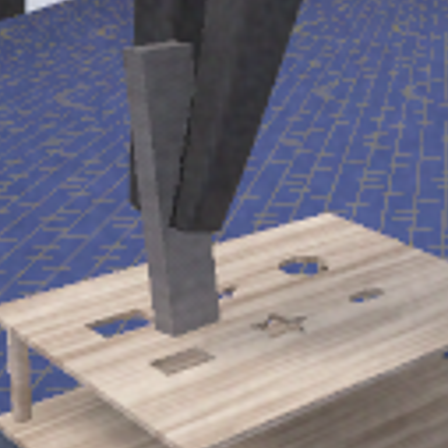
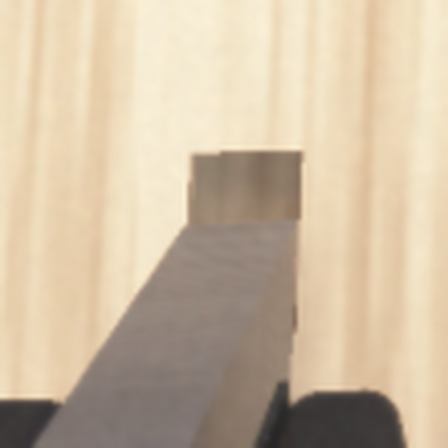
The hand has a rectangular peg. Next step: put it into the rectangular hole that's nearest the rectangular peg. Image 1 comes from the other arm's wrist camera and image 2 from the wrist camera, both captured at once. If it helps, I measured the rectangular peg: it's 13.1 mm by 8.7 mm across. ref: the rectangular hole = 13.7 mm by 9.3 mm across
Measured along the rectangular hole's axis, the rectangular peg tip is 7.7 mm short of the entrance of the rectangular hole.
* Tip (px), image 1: x=188, y=325
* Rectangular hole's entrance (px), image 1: x=182, y=360
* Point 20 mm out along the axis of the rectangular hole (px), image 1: x=180, y=283
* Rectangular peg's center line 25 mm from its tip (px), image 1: x=177, y=227
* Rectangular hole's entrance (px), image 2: x=242, y=242
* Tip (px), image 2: x=235, y=317
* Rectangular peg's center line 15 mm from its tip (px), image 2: x=197, y=393
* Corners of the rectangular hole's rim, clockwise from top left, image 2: x=189, y=152, x=302, y=149, x=296, y=334, x=180, y=337
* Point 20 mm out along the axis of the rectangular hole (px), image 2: x=162, y=340
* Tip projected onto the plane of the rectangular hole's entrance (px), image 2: x=263, y=280
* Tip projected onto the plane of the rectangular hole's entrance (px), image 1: x=188, y=354
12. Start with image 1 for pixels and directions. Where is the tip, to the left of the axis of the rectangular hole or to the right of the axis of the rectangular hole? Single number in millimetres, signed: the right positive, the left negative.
1
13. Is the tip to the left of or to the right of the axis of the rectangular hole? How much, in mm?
1 mm right
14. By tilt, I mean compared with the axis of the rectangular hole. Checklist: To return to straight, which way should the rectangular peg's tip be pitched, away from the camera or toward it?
The tip should be pitched 4° away from the camera.
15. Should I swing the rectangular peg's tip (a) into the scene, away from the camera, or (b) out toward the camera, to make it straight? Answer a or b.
a
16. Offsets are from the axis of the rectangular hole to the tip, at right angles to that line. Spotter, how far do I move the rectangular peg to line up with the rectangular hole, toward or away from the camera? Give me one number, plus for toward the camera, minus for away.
+3 mm
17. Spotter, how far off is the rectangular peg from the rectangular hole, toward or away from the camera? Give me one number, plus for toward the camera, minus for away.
-3 mm
